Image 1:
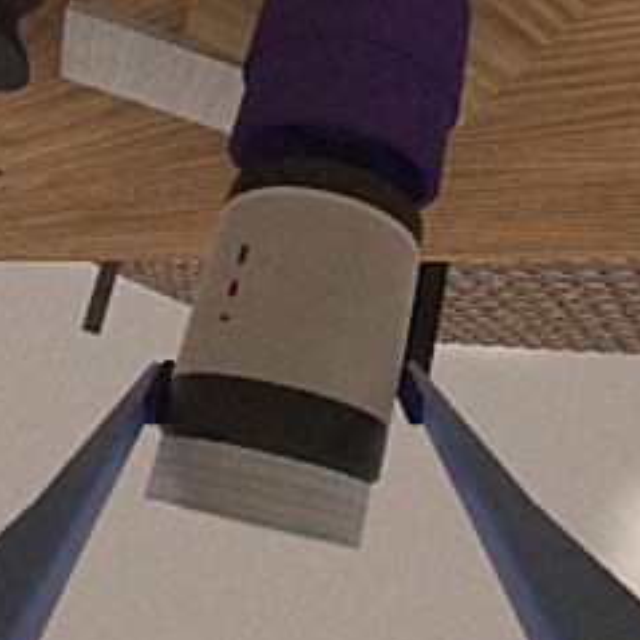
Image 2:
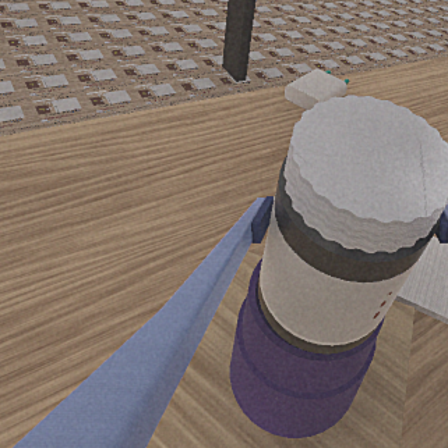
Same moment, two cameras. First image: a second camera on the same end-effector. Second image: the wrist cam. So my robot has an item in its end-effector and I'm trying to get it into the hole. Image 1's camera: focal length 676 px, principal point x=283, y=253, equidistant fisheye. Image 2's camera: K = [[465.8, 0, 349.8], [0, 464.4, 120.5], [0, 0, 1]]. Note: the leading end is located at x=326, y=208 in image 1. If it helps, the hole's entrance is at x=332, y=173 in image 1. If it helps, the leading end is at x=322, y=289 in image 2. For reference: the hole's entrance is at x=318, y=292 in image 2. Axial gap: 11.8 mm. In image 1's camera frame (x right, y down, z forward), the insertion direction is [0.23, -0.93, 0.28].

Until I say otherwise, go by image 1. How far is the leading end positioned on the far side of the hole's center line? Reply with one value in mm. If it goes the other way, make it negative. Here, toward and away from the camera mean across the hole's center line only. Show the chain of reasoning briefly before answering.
Image 1: leading end at x=326, y=208, hole at x=332, y=173
Image 2: leading end at x=322, y=289, hole at x=318, y=292
Let g be the gap along the axis, d the offset away from image 1's camera, and s the offset to the right in image 1
s ≈ 0.5 mm
In image 1 it looks 7.8 mm out along the axis: 0.92 g + 0.4 d = 7.8
In image 2 it looks 1.2 mm out along the axis: 0.6 g + 0.79 d - 0.15 s = 1.2
Solving: g = 11.6 mm, d = -7.2 mm
=> -7.2
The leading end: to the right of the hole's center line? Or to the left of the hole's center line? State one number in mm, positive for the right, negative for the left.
0.5
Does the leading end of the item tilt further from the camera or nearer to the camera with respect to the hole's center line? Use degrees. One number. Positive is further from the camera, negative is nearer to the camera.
8
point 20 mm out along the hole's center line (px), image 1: x=314, y=252
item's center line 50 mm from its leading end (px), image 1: x=274, y=430
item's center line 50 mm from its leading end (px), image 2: x=357, y=199
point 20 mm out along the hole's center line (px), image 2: x=329, y=256
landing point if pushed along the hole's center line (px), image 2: x=315, y=310
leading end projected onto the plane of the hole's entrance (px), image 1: x=337, y=161
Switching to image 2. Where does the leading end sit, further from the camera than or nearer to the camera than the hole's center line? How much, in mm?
nearer, 7.3 mm
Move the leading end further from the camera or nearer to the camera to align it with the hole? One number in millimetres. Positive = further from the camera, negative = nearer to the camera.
7.3
